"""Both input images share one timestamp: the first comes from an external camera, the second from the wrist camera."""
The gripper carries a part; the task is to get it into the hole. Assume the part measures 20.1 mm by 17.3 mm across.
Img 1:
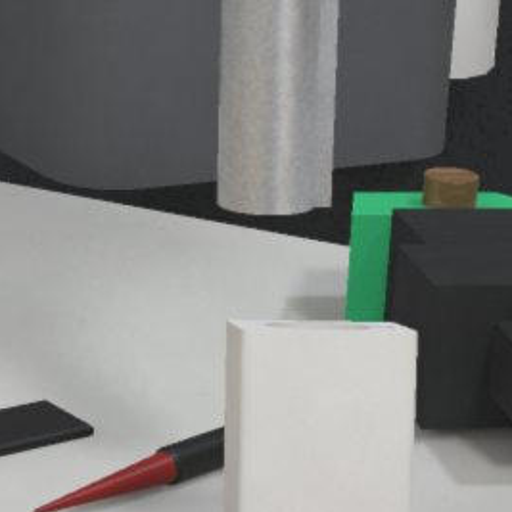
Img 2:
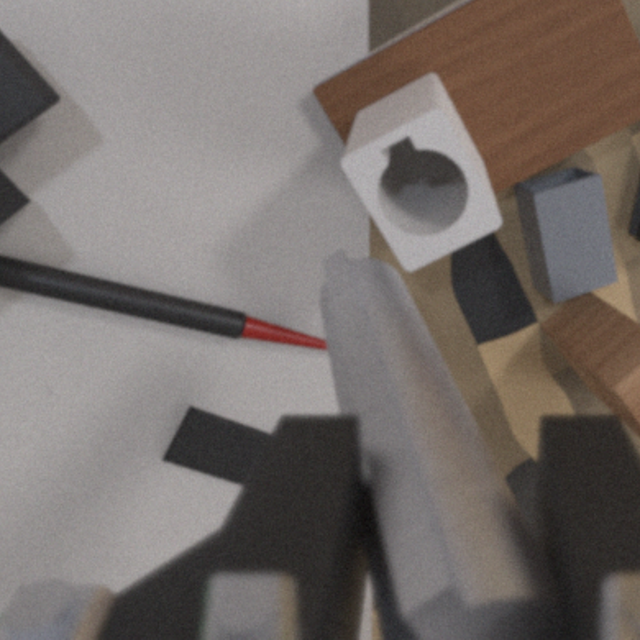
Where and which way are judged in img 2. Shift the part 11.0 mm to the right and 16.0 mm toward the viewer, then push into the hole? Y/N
No. Tilt the part's tail end 10° to the left and 5° away from the viewer, pivoting on its tip. Then make that move, and guide it straight in.
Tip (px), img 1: [265, 204]
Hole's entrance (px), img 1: [320, 325]
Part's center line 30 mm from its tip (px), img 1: [270, 34]
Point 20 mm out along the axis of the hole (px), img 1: [322, 209]
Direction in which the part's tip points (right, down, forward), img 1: [-0.05, 0.93, 0.37]
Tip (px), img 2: [363, 299]
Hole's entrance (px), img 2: [423, 193]
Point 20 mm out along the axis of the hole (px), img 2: [424, 226]
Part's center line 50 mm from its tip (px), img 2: [409, 435]
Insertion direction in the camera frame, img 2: [-0.05, -0.38, 0.92]
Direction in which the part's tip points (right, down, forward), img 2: [-0.23, -0.30, 0.92]
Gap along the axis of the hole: 20.4 mm
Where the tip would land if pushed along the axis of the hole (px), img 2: [369, 258]
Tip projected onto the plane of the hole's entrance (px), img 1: [263, 318]

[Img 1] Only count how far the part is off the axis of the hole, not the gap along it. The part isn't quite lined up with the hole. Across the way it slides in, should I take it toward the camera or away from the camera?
toward

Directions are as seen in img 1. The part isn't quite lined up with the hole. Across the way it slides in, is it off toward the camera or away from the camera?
away
